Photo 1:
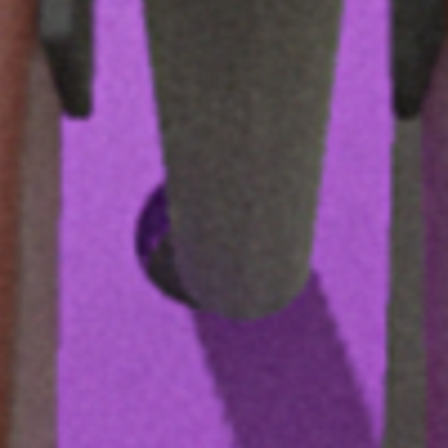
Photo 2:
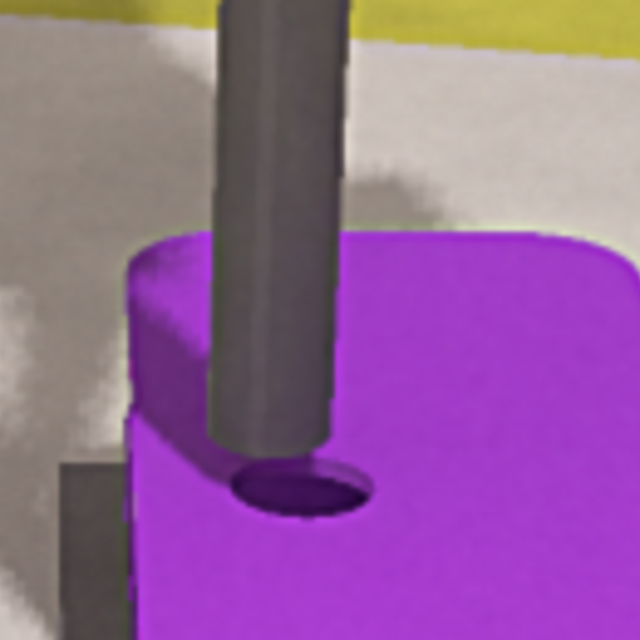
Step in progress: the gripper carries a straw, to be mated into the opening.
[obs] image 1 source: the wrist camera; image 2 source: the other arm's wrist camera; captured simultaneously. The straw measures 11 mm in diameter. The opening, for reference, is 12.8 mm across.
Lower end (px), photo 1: (243, 254)
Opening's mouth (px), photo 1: (210, 236)
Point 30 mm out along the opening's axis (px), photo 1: (203, 138)
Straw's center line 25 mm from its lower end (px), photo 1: (243, 165)
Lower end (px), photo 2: (269, 430)
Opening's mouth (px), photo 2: (302, 486)
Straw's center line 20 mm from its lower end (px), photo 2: (276, 218)
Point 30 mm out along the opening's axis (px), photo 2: (313, 162)
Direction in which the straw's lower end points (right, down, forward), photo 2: [0.00, 0.90, 0.43]
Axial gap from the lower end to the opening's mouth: 4 mm
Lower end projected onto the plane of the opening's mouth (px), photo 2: (267, 475)
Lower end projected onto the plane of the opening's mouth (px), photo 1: (243, 265)

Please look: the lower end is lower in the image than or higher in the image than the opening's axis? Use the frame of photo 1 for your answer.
Lower

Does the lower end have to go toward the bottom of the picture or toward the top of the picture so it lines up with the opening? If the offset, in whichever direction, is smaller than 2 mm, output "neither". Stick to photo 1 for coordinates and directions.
Up

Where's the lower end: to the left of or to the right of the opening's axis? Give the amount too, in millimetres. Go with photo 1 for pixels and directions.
3 mm right

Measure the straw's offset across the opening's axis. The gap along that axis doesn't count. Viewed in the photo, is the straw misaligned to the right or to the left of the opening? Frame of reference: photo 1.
Right

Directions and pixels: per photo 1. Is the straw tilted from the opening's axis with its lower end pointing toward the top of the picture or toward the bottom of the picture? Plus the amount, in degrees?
2 degrees down

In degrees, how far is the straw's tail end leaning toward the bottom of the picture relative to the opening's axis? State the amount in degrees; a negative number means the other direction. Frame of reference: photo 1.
-2
